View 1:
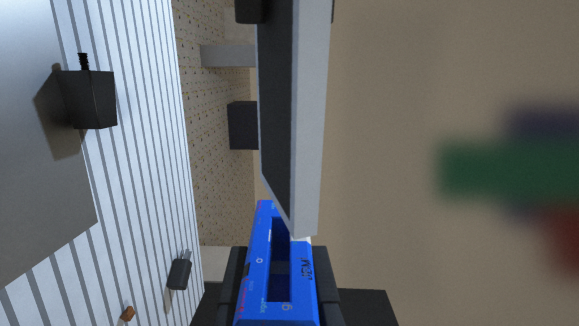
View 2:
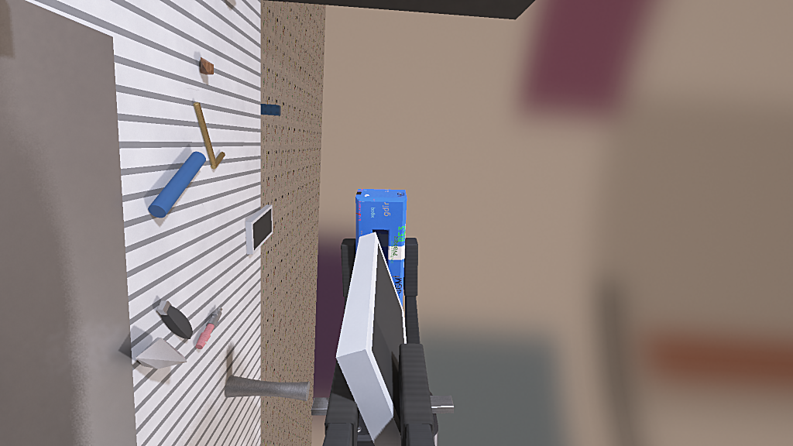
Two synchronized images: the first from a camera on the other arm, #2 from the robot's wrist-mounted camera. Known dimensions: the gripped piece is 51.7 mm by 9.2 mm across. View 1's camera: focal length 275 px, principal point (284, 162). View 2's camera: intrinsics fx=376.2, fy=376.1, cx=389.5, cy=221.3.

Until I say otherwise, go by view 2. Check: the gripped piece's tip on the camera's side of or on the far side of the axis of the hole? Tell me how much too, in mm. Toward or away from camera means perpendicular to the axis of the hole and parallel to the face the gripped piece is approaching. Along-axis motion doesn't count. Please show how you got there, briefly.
View 2: tip at (382, 275), hole at (379, 270)
View 1: tip at (283, 201), hole at (279, 251)
Let g be the gap along the axis, d the offset away from view 2's camera, and s the offset to the right in view 2
s ≈ 1.7 mm
In view 2 it looks 3.0 mm out along the axis: 0.43 g + 0.9 d - 0.01 s = 3.0
In view 1 it looks 21.2 mm out along the axis: 0.74 g - 0.67 d - 0.03 s = 21.2
Solving: g = 22.2 mm, d = -7.2 mm
=> Camera's side, 7.2 mm

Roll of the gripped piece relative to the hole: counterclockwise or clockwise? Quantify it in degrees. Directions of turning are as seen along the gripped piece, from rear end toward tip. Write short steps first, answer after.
Across its tip, its midline runs from (374, 277) to (390, 273)
Matched to the hole, that would run from (374, 275) to (390, 275)
So it's rolled about 19° counterclockwise
=> Counterclockwise, 19°

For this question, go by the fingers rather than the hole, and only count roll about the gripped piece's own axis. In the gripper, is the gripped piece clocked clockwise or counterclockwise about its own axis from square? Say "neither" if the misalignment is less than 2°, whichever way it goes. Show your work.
Across its tip, its midline runs from (374, 277) to (390, 273)
Square in the fingers, that would run from (374, 275) to (390, 275)
So it's rolled about 19° counterclockwise
=> Counterclockwise
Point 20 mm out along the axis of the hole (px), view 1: (279, 214)
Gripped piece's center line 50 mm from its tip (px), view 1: (283, 86)
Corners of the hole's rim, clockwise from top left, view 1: (271, 217), (289, 217), (290, 301), (263, 300)
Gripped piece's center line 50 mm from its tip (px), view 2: (381, 327)
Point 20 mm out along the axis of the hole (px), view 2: (379, 285)
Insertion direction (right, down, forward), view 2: [-0.01, -0.31, 0.95]
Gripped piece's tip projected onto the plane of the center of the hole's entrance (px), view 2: (382, 259)
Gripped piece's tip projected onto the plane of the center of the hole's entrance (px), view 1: (283, 240)

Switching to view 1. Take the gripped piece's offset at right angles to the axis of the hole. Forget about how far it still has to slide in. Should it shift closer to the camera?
Yes

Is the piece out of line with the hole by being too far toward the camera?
No
